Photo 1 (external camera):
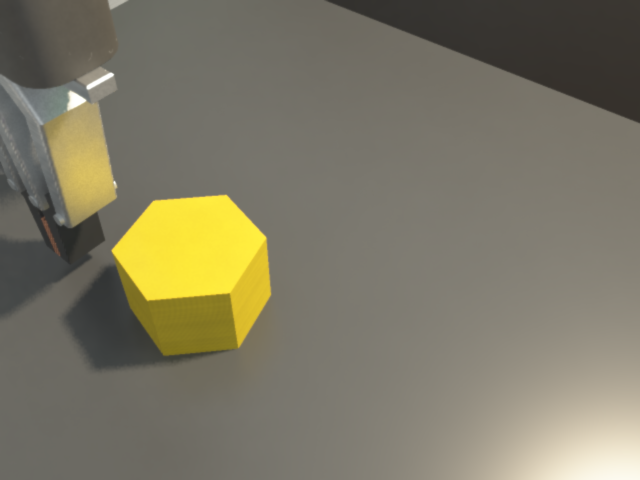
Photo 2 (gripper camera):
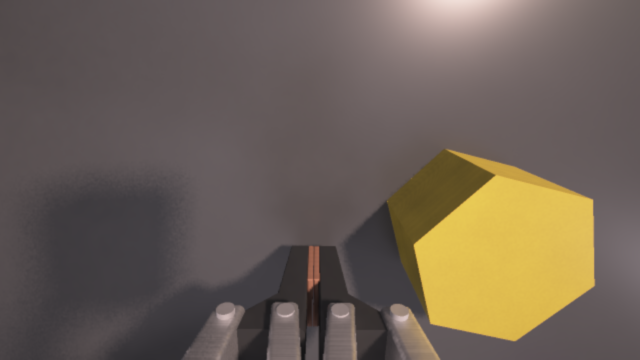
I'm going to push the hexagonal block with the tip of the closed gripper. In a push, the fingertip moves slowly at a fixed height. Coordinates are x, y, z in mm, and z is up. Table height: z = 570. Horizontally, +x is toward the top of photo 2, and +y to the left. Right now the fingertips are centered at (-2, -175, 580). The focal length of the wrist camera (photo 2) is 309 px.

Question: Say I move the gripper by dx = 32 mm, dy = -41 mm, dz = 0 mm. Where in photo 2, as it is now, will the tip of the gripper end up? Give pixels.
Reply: (428, 186)

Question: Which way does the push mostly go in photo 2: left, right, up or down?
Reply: right

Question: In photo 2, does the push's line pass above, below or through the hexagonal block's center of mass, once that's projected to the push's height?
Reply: Above it

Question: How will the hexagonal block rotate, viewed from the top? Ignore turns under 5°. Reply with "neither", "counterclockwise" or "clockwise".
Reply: clockwise
